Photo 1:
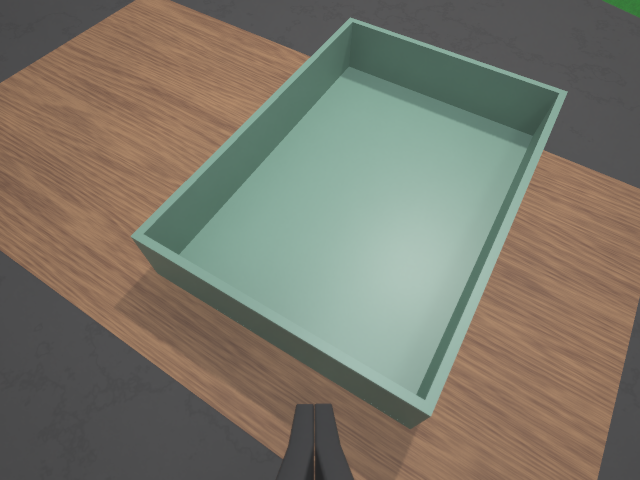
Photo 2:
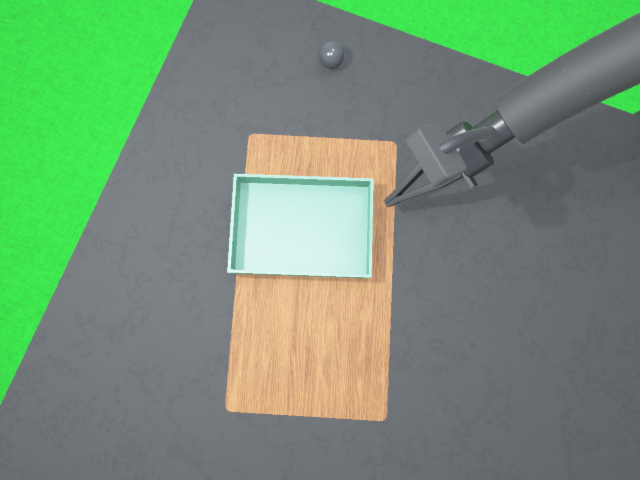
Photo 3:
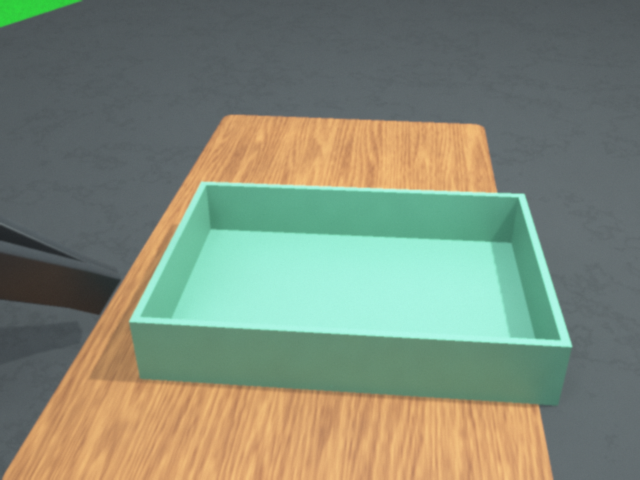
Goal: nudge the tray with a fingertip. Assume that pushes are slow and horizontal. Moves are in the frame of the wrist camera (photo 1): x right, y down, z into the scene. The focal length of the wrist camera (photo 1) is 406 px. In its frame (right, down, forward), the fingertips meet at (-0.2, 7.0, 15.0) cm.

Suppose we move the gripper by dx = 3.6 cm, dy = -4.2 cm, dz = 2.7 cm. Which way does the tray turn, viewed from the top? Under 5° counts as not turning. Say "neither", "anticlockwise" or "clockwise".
anticlockwise

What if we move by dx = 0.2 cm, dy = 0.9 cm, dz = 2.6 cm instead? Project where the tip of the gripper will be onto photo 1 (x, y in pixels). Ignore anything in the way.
(319, 420)
